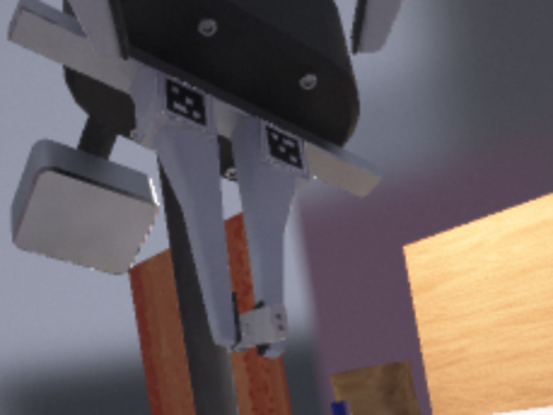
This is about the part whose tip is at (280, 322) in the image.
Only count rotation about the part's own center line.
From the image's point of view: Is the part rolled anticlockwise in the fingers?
yes
